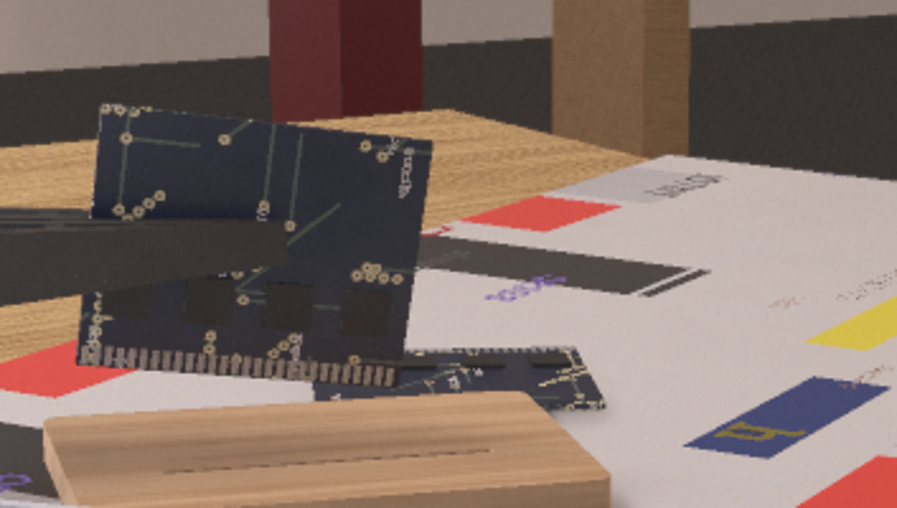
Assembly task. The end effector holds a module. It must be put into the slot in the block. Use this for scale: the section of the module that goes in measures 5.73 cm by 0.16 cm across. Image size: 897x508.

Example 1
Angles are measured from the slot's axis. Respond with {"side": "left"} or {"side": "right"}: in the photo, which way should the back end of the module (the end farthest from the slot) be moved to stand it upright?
{"side": "left"}
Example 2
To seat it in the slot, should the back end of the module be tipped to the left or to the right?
left
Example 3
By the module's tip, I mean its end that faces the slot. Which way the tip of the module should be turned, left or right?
It should be turned to the right.
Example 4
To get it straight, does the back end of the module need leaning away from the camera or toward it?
Away from the camera
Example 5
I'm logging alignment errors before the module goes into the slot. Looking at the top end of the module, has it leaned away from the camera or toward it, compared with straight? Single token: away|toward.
toward
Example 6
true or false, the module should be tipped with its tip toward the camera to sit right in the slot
true
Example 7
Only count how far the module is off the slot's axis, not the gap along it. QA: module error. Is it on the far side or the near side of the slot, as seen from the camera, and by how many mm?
Far side, 15 mm
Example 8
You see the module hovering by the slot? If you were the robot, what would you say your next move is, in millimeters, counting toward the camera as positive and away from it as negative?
+15 mm
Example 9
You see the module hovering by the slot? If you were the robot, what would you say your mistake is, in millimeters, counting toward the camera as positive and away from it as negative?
-15 mm
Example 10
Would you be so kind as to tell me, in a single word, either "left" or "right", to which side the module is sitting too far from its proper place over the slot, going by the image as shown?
left
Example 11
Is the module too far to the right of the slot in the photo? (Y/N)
N
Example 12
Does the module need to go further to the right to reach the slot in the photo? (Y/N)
Y
